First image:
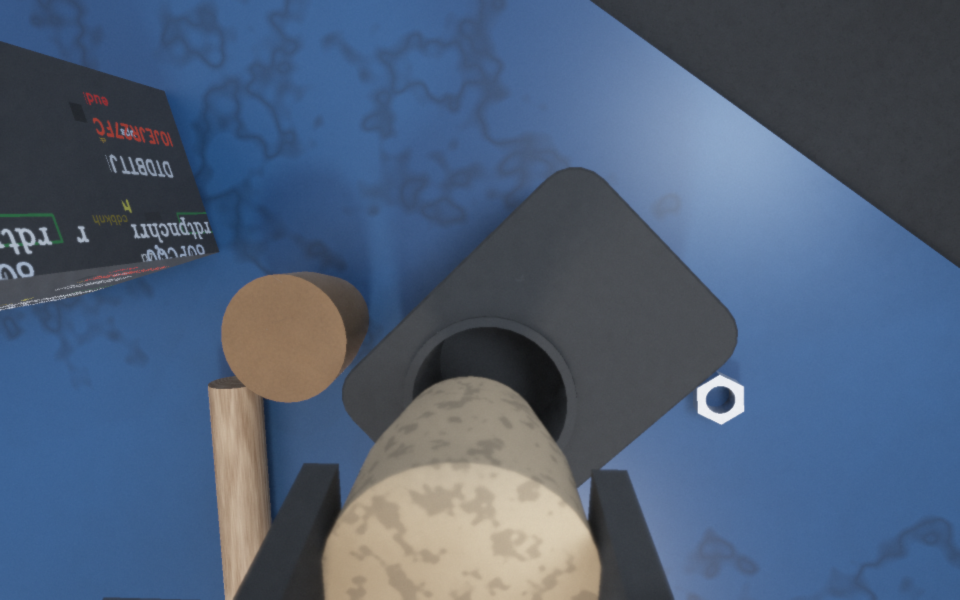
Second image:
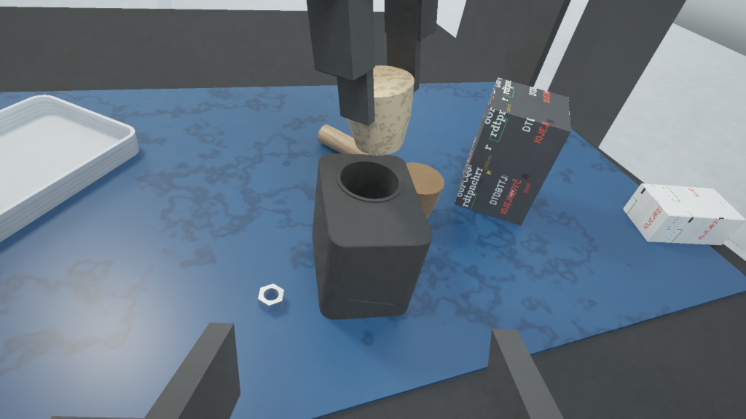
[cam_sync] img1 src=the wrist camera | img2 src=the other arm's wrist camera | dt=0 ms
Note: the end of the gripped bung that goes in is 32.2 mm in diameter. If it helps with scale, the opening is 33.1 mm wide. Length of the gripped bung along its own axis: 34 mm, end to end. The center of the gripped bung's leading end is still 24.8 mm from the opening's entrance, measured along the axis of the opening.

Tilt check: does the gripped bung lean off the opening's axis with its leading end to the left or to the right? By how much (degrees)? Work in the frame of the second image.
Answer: 10.8° right
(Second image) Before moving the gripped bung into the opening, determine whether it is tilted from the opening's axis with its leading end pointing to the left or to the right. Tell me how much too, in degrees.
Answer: 10.8° right
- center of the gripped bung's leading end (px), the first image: [470, 441]
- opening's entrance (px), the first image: [488, 403]
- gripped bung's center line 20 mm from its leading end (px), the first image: [465, 514]
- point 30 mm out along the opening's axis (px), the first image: [470, 459]
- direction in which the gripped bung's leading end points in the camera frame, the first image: [0.02, -0.30, 0.95]
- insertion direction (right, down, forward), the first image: [0.12, -0.14, 0.98]
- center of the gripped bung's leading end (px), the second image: [379, 142]
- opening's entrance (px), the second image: [369, 179]
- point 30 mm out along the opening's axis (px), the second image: [378, 133]
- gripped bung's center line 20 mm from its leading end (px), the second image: [378, 107]
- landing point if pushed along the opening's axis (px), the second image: [371, 179]
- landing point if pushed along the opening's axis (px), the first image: [485, 398]
